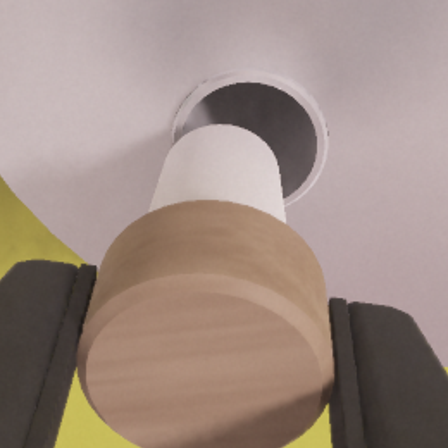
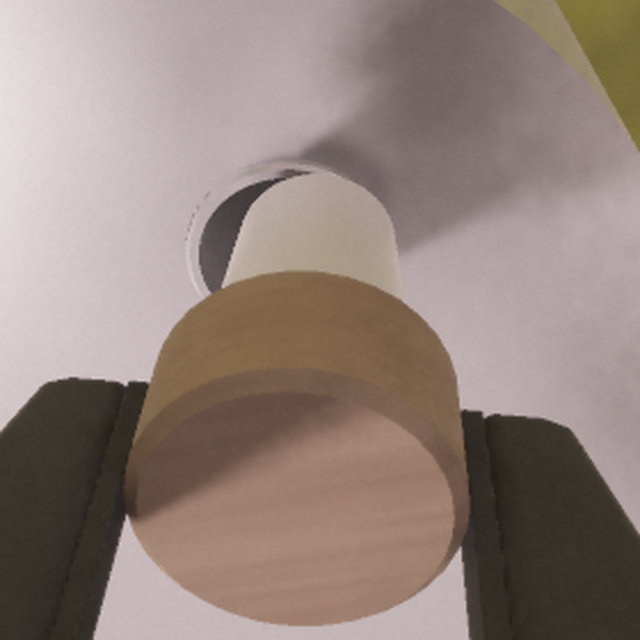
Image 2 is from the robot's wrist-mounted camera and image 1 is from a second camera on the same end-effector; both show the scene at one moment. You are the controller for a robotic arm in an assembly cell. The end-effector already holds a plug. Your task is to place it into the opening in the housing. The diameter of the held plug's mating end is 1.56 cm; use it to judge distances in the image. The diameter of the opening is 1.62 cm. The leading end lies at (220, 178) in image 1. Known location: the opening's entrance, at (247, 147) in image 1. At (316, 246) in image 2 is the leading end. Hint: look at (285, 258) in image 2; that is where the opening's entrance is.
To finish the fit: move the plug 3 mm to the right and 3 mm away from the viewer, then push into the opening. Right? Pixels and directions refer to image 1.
No. That move goes the wrong way. Swing the plug's tail end 3 degrees to the left, pivoting on its leading end. Move the plug 3 mm to the right and 3 mm toward the viewer. Then slide it straight in.
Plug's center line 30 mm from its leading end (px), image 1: (205, 344)
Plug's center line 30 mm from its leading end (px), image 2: (297, 464)
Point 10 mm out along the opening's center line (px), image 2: (284, 318)
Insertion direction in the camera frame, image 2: [0.06, -0.63, 0.78]
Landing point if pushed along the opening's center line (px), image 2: (316, 230)
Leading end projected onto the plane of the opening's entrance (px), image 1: (222, 167)
